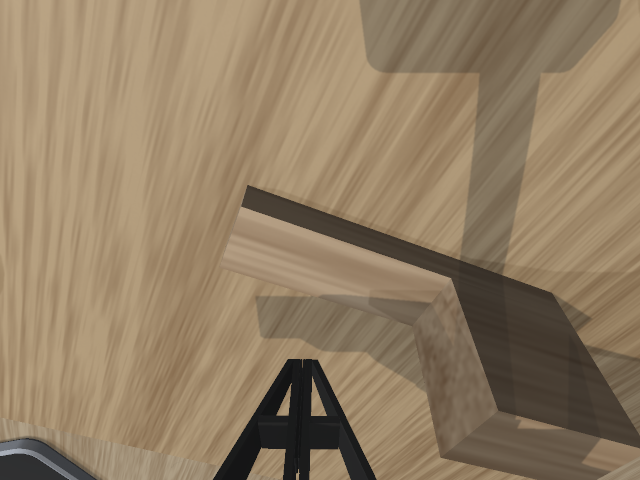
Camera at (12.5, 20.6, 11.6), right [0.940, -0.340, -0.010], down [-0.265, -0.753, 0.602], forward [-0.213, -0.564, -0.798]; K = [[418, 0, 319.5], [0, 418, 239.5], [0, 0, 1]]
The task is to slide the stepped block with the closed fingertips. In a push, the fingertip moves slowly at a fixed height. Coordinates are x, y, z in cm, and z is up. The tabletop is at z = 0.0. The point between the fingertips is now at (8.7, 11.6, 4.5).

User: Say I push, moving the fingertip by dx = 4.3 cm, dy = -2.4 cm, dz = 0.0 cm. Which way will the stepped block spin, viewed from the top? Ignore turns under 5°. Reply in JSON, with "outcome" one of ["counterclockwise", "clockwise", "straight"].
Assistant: {"outcome": "straight"}
